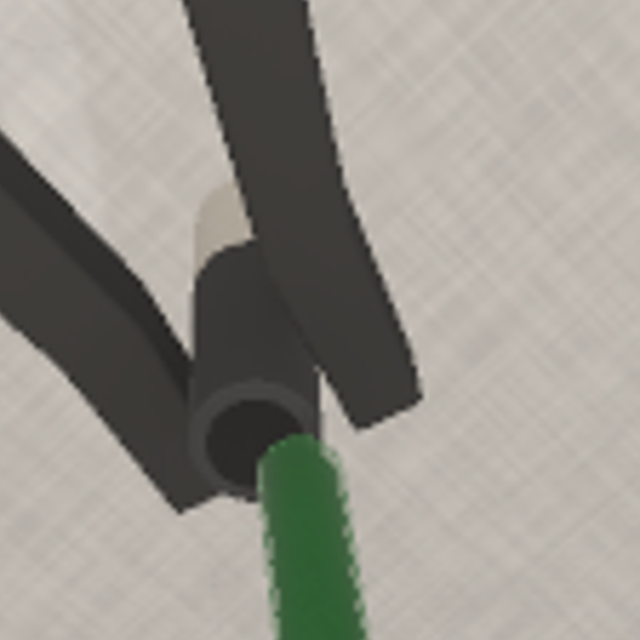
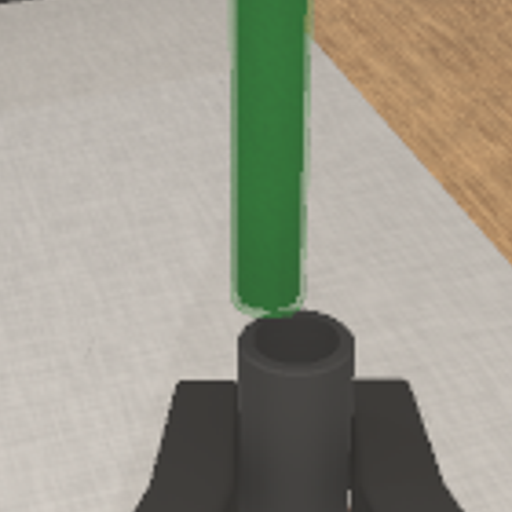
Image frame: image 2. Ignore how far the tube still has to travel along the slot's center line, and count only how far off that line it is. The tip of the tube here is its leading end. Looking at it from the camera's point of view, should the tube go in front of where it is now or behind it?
front
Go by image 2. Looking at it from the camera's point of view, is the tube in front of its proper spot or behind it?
behind
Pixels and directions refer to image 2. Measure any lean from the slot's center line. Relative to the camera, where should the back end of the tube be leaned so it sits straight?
Toward the camera
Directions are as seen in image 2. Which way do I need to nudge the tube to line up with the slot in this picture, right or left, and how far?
Right, 3.4 mm
